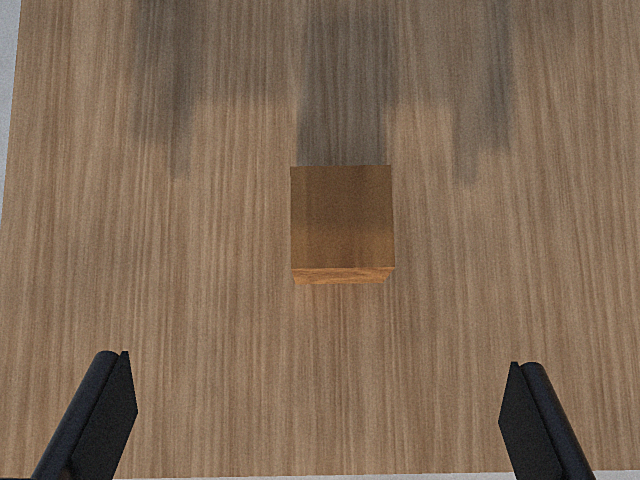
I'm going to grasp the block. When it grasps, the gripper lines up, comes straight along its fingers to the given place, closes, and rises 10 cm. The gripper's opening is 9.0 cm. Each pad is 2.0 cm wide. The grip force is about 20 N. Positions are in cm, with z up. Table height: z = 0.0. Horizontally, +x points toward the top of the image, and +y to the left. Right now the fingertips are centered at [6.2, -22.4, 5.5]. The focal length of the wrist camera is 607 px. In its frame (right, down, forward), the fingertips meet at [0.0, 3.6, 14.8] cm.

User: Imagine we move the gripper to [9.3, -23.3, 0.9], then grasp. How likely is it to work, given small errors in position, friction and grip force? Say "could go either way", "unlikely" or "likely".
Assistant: could go either way

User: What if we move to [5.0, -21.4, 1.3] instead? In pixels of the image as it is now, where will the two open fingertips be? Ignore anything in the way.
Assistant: [142, 417] and [434, 425]

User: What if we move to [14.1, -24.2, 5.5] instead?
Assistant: [220, 78] and [554, 87]

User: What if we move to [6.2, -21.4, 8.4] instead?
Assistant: [40, 386] and [496, 398]

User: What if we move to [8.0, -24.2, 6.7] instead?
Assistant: [202, 301] and [592, 312]

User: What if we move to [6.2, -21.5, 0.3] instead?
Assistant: [155, 377] and [429, 384]
